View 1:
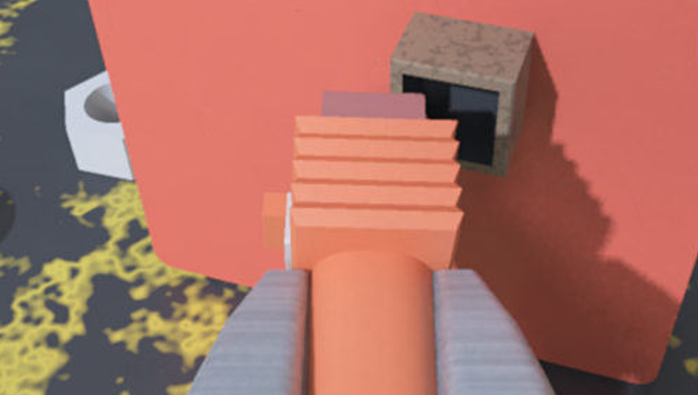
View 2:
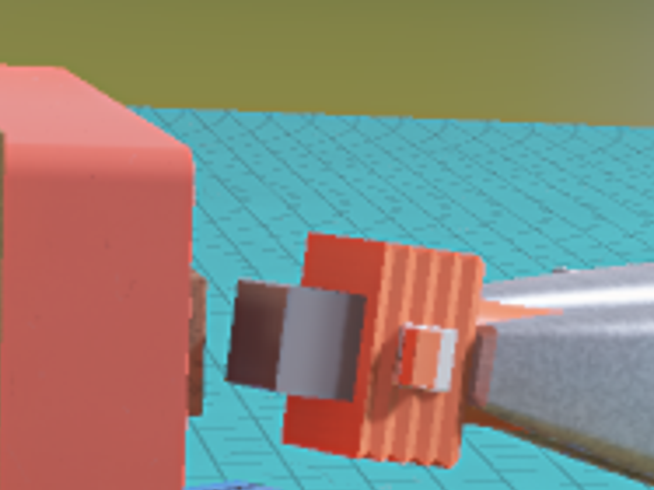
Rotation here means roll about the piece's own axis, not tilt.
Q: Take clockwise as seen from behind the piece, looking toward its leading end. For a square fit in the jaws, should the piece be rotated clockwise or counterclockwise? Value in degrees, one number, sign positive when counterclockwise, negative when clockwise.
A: +3
